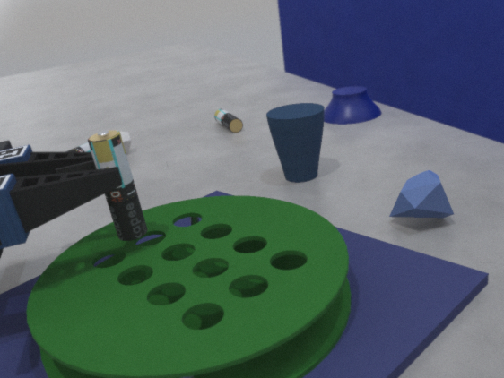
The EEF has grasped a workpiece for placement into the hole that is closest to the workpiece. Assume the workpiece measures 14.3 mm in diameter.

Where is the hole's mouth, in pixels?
x=150, y=238

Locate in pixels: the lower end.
x=133, y=233

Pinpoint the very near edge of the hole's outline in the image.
x=152, y=245

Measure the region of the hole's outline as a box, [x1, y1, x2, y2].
[134, 230, 166, 246]

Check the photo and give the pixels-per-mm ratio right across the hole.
2.1

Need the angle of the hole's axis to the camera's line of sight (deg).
64°

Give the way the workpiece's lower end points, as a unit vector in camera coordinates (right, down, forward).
[0.18, 0.89, 0.43]

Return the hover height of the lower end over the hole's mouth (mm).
6.2 mm

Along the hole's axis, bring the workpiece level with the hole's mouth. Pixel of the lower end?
x=135, y=244

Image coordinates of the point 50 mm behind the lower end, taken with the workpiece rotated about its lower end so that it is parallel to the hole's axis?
x=107, y=133

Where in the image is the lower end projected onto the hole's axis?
x=147, y=227

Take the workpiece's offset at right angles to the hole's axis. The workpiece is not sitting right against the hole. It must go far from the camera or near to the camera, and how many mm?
Far from the camera, by 3.3 mm.

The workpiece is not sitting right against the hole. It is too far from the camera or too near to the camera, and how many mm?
Too near to the camera, by 3.3 mm.

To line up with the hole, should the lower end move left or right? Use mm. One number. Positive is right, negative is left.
+7.5

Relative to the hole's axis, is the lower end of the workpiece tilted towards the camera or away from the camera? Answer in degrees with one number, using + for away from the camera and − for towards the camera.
+2
